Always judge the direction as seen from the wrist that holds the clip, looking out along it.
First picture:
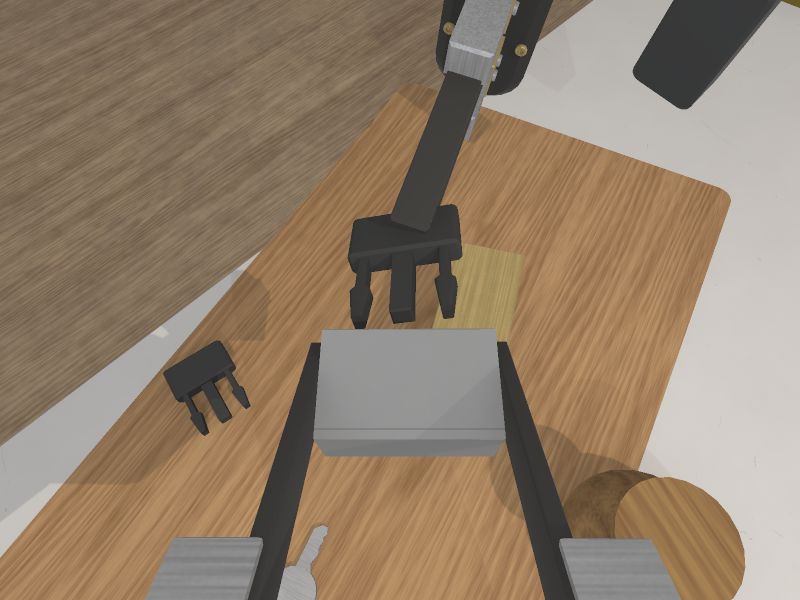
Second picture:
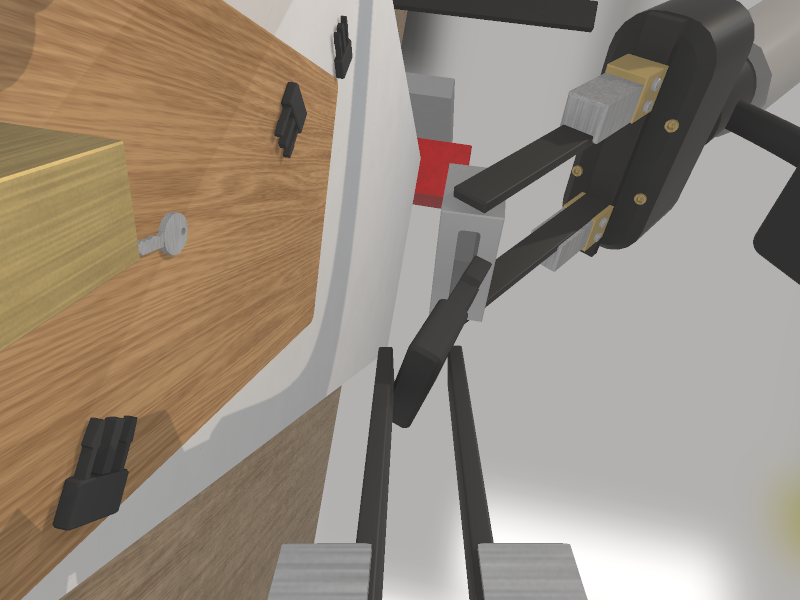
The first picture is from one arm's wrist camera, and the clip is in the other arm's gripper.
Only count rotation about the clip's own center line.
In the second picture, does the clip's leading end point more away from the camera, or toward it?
Away
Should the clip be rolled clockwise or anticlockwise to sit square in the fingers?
Anticlockwise
